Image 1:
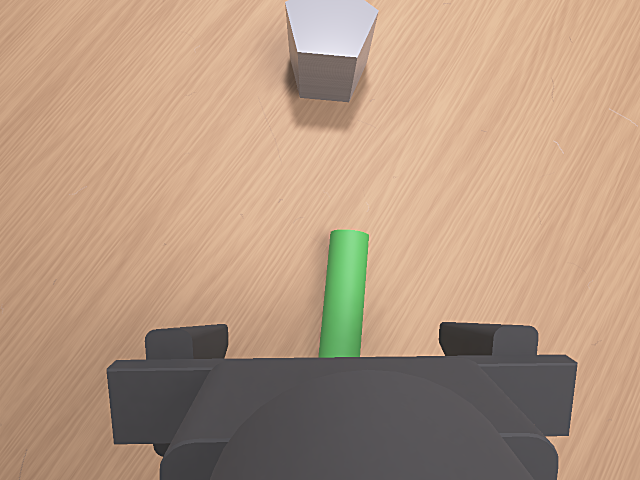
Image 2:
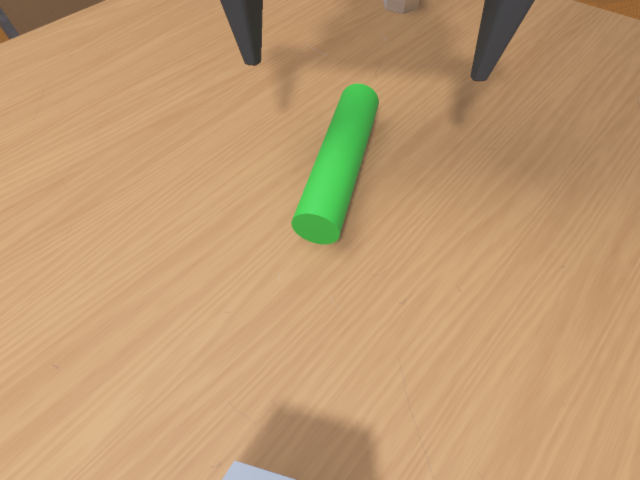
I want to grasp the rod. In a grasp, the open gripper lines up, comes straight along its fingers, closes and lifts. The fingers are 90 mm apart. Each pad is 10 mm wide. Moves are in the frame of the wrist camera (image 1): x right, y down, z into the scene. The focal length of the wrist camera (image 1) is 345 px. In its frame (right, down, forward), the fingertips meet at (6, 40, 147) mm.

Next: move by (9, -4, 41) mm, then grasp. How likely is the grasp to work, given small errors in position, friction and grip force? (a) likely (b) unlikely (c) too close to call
c
